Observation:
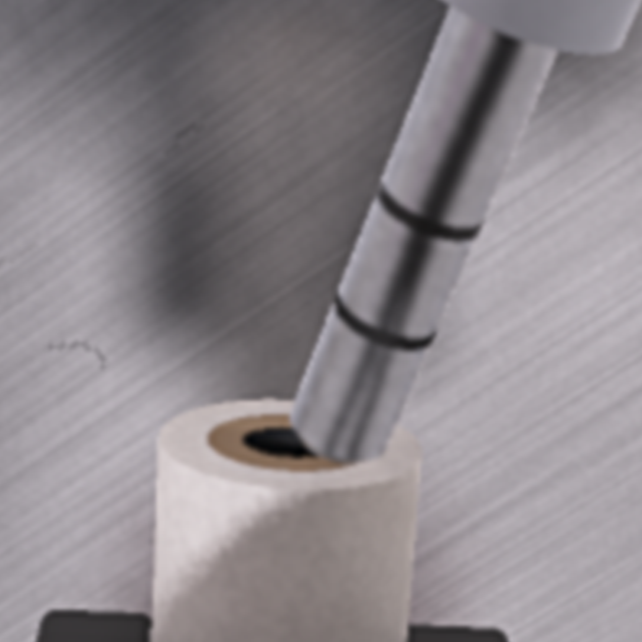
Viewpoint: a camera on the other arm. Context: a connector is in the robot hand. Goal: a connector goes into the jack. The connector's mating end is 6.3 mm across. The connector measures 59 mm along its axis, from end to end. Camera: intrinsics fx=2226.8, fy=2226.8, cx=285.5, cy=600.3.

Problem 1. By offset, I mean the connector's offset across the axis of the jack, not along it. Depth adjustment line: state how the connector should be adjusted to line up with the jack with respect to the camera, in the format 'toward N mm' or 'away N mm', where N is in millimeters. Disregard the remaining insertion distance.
away 10.9 mm
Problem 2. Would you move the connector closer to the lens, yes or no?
No
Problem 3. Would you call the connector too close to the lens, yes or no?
Yes
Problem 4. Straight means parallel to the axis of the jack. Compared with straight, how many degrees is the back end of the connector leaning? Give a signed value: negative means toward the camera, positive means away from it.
-11°
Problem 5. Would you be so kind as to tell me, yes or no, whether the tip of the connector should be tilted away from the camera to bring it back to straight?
No
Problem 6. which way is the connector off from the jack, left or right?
right
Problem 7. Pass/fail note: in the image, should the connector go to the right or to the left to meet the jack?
To the left
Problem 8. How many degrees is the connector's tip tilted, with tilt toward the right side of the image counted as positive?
-16°
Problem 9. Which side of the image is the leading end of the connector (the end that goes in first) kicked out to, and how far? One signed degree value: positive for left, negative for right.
16°
